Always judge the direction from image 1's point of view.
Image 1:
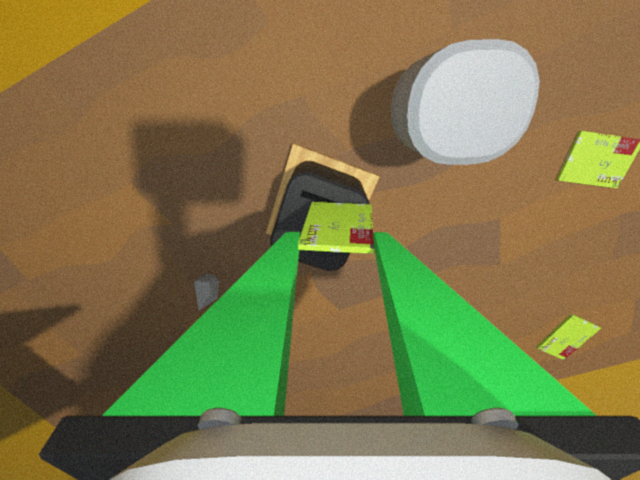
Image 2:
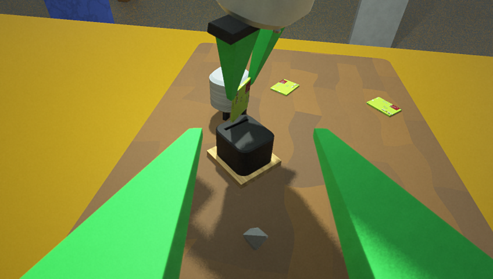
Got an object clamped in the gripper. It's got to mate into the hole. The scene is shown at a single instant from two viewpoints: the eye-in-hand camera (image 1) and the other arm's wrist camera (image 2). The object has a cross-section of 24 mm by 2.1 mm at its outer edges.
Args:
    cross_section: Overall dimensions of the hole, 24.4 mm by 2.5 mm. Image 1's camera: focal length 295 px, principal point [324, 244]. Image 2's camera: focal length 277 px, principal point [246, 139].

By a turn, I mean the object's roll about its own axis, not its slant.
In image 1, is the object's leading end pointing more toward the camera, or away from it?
Away
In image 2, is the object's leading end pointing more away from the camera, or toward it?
Away
